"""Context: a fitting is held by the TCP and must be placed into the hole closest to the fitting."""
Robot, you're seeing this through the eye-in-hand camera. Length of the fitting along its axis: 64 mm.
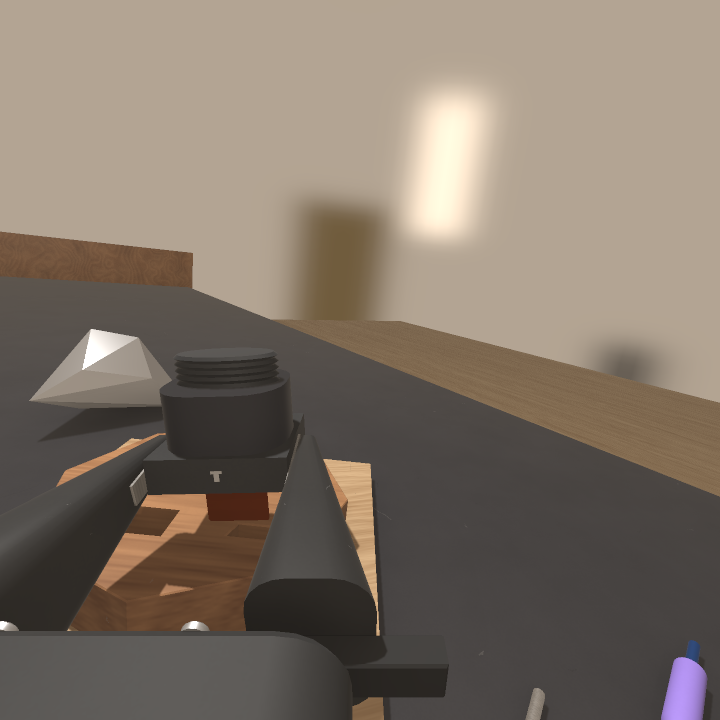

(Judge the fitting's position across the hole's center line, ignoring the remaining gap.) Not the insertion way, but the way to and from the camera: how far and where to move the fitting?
3.2 mm farther from the camera
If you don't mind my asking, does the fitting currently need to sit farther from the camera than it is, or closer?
farther
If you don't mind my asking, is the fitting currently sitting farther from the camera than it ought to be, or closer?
closer
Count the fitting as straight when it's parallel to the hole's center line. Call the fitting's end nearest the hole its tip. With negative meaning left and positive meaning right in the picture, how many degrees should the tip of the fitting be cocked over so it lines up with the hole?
-8°
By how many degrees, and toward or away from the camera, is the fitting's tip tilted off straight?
2 degrees, toward the camera.
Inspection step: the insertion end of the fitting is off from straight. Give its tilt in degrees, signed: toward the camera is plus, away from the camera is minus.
2°
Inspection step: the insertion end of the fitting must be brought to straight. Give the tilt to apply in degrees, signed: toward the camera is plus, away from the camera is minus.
-2°
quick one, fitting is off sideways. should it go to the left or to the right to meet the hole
to the right
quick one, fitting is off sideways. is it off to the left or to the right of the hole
to the left
